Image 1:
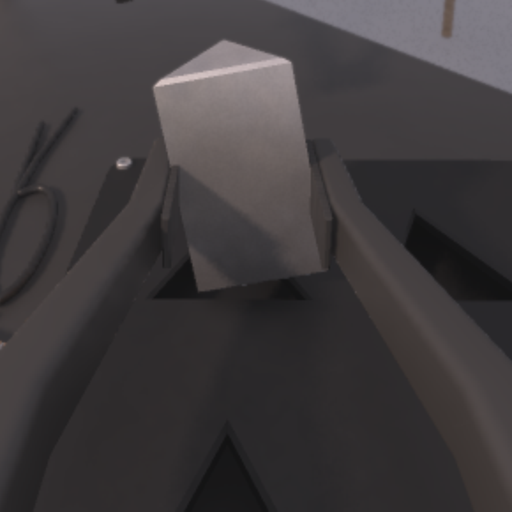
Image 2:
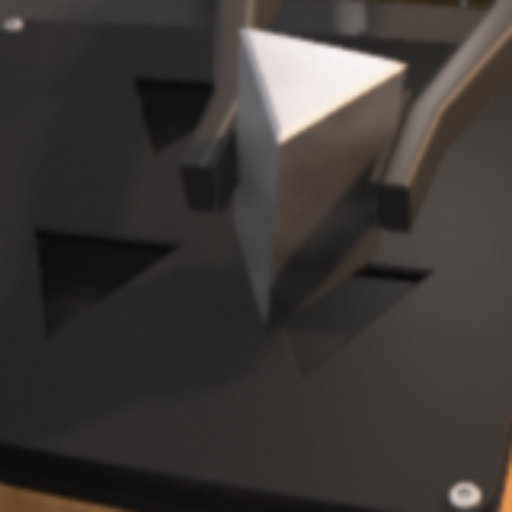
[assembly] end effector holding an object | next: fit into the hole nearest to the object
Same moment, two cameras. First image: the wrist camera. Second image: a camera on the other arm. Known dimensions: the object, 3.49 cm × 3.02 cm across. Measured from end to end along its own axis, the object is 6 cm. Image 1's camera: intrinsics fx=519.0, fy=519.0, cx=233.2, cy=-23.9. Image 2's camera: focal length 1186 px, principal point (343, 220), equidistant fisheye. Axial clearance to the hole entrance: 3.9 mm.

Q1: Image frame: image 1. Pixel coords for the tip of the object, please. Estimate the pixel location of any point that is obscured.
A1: (262, 258)
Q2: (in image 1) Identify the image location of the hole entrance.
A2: (229, 263)
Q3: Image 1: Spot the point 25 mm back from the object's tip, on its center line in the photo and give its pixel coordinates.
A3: (246, 178)
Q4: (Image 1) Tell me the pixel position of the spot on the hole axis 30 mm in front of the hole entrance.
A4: (229, 169)
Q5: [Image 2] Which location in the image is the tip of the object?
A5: (292, 272)
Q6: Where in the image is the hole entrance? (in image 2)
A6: (329, 297)
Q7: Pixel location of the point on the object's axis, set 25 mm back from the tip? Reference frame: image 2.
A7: (298, 197)
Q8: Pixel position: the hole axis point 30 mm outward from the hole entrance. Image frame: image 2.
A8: (315, 197)
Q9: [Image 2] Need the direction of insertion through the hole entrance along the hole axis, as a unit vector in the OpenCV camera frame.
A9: [0.09, 0.75, 0.65]
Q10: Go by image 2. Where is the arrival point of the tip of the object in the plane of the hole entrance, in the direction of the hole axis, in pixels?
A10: (294, 284)
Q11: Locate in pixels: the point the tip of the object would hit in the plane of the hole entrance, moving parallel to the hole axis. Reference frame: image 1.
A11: (261, 270)
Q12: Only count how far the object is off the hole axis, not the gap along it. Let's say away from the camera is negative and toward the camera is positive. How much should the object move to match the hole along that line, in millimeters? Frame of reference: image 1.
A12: -3 mm
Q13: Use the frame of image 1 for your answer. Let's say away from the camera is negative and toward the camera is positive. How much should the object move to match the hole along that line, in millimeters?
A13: -3 mm
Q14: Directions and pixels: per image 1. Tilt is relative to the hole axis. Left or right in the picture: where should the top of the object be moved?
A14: Right
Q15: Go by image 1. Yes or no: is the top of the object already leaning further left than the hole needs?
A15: yes
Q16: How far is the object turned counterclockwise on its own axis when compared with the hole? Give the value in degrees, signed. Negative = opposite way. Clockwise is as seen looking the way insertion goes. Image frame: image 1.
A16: 0.0
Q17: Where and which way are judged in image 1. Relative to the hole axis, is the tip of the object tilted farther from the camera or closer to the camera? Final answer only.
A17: Closer
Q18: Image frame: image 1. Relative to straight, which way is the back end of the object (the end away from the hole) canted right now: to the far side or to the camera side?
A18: Far side
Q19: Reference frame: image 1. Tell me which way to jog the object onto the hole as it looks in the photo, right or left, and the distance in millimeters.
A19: Left, 9 millimeters
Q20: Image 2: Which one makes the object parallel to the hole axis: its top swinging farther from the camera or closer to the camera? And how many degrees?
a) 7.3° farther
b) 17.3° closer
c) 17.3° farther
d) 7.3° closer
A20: a
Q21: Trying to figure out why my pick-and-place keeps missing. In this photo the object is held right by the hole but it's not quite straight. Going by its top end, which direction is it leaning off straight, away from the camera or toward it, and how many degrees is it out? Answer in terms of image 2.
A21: Toward the camera, 7.3°
